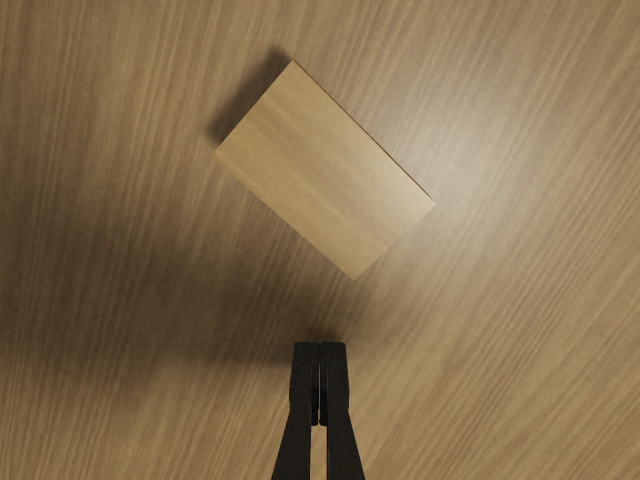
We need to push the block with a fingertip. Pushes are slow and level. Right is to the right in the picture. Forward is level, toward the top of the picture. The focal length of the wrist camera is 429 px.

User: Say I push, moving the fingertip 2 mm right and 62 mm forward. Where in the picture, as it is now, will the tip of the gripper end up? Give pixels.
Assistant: [325, 196]

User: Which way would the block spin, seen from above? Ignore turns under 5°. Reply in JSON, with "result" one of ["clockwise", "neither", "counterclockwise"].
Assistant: {"result": "counterclockwise"}
